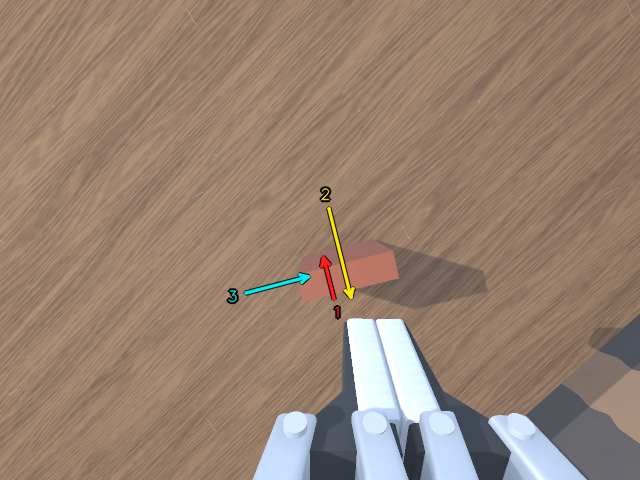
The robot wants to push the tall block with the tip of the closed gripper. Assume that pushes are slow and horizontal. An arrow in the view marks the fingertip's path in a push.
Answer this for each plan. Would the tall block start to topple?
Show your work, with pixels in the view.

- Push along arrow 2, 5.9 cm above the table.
Center of mass: (343, 265)
Path: (328, 208) to (350, 297)
The push is 5.9 cm up, and the edge of the base is 0.9 cm past the center of mass.
Tipping takes table friction over about 0.2, and most tables have more.
Answer: Yes.
